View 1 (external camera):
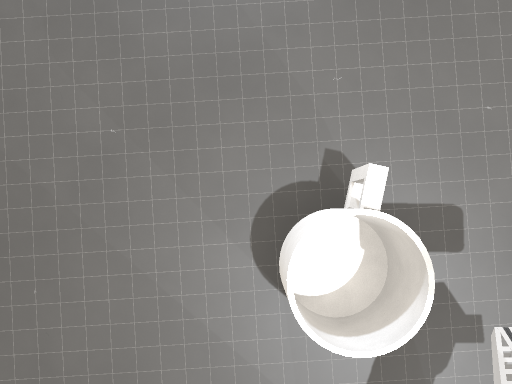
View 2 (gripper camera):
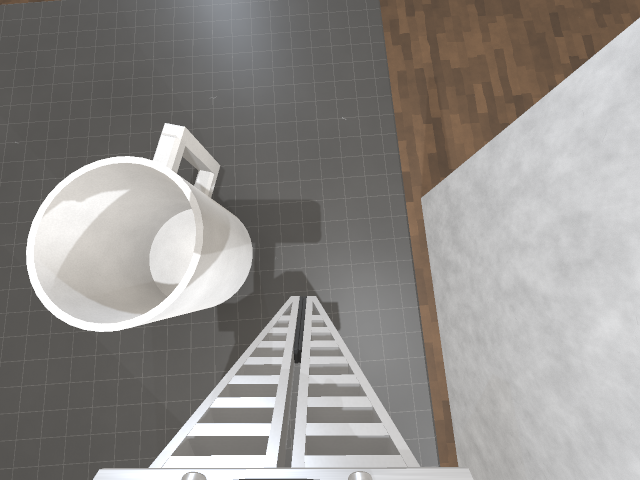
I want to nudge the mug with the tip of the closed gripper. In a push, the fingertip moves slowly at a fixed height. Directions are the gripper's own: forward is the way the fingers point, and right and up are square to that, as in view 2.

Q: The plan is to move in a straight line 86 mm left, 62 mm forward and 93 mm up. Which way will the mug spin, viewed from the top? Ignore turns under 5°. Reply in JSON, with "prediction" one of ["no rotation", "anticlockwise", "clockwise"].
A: {"prediction": "anticlockwise"}

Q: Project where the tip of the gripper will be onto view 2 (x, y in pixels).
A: [155, 104]
